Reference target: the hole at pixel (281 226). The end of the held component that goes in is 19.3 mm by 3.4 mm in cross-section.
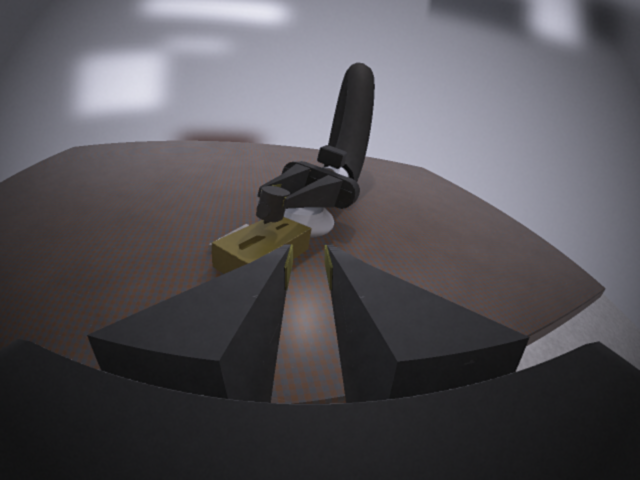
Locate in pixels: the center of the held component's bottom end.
(268, 221)
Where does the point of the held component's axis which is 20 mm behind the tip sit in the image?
(272, 204)
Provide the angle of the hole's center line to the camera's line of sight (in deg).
64
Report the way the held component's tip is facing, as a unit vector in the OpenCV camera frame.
[-0.29, 0.87, 0.41]
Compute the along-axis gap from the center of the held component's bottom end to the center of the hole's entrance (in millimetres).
11
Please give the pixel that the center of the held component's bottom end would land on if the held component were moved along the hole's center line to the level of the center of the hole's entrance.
(267, 230)
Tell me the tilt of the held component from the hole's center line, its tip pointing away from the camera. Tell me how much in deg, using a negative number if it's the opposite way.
-3
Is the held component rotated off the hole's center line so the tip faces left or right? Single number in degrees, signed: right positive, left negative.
-8
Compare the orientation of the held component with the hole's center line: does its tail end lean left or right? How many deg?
8 degrees right
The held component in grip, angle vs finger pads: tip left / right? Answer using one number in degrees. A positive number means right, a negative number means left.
0
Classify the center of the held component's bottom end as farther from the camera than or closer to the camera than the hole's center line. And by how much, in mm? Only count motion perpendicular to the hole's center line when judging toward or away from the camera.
Unclear from this view: probably between 17 mm closer and 6 mm closer. A closer look or another angle would help.
